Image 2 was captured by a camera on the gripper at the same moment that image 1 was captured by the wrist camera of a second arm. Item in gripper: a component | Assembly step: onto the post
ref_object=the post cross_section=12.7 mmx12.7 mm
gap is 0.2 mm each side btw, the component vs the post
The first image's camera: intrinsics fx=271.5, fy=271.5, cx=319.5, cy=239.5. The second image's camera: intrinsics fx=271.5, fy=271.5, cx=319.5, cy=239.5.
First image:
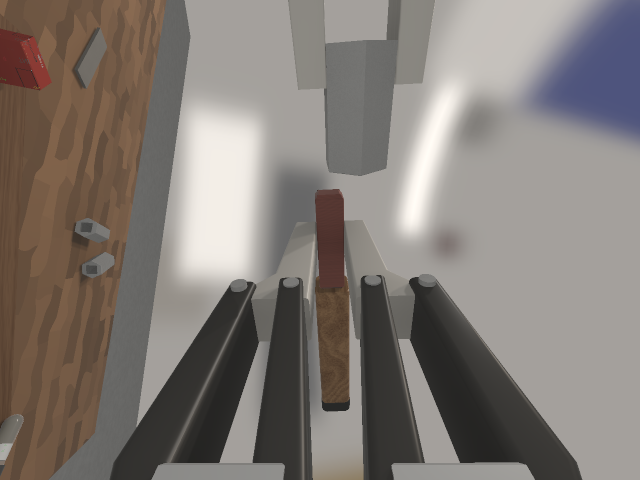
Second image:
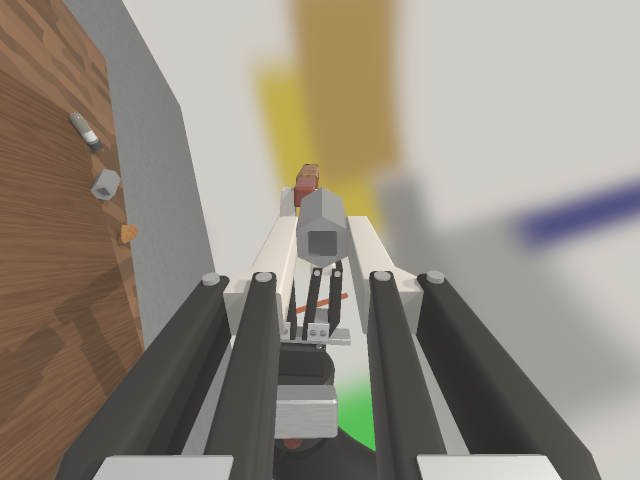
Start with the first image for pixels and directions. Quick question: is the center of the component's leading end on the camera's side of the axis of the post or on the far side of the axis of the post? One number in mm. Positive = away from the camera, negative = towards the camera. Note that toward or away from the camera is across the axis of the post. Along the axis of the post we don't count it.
-3.1
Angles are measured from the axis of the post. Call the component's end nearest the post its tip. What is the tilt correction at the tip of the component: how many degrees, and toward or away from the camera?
8° toward the camera
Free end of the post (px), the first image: (328, 191)
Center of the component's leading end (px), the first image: (354, 165)
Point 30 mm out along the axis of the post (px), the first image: (326, 120)
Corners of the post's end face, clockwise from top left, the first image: (317, 189), (339, 188), (341, 194), (317, 195)
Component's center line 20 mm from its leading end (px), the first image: (356, 114)
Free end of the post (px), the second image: (303, 197)
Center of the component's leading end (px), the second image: (322, 208)
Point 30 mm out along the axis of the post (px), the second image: (300, 209)
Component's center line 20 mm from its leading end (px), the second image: (322, 223)
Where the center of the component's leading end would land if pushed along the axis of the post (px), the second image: (321, 204)
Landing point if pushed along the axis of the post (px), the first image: (354, 193)
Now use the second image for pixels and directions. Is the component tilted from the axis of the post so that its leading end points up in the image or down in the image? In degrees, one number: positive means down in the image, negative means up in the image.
-8
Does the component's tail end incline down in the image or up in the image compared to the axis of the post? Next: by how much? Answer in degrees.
8° down
